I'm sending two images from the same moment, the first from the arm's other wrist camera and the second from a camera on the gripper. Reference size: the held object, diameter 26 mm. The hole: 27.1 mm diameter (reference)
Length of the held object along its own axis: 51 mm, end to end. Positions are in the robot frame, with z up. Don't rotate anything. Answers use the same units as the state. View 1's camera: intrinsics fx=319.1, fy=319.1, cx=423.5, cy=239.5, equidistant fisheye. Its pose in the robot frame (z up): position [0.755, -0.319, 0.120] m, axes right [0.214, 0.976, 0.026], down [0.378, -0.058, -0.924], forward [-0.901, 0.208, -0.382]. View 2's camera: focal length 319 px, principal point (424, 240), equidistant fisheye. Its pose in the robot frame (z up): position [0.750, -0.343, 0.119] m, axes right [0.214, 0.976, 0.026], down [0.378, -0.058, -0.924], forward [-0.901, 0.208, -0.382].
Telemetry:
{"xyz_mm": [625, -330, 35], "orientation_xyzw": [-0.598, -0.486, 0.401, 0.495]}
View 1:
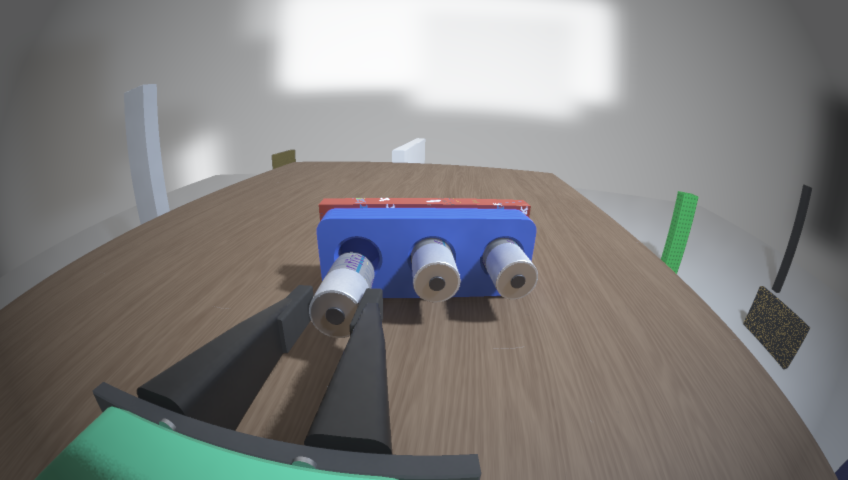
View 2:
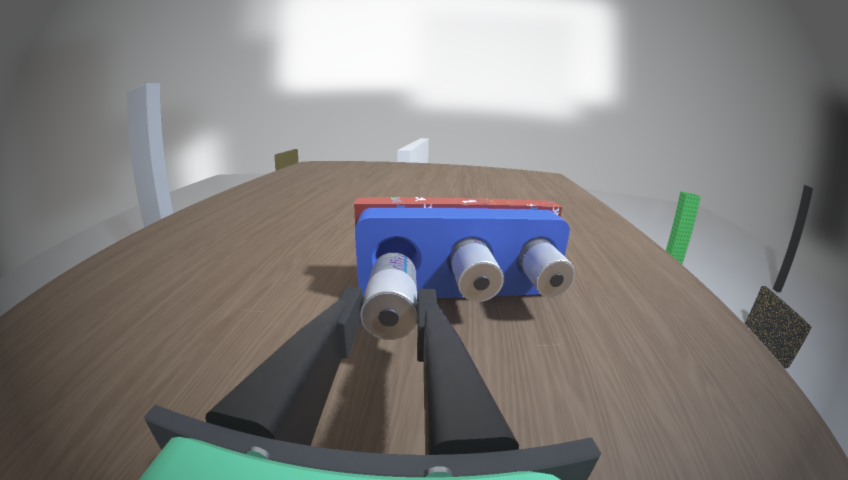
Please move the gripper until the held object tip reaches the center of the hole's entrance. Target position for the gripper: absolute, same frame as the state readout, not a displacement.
[612, -326, 38]
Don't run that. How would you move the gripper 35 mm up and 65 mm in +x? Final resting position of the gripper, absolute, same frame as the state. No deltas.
[690, -330, 70]
